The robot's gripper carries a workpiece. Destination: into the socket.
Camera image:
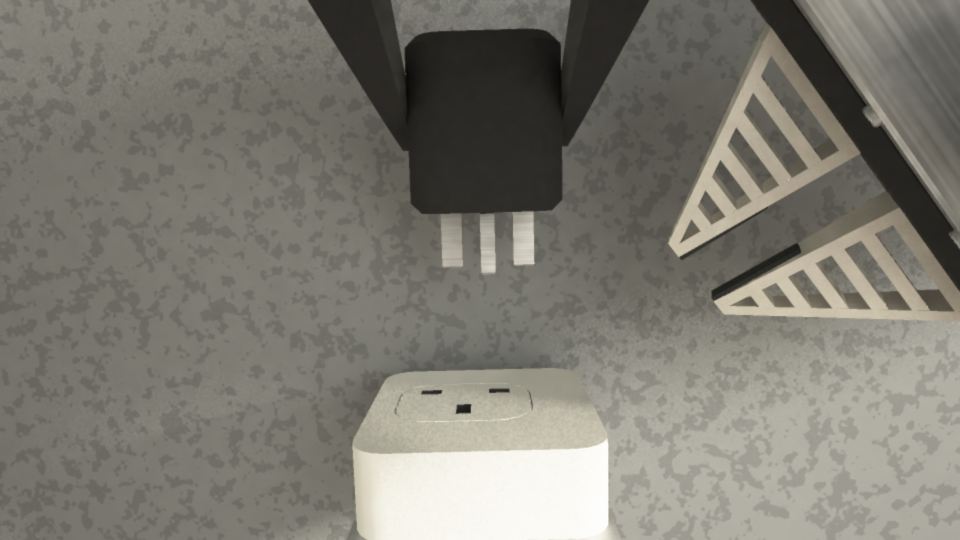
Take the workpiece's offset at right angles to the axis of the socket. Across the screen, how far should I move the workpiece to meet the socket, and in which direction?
8 mm to the left
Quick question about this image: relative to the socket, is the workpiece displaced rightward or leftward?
It's displaced rightward.
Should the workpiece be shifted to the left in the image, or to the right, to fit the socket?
It should be shifted to the left.
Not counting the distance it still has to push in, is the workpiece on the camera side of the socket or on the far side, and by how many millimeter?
On the camera side, 4 mm.
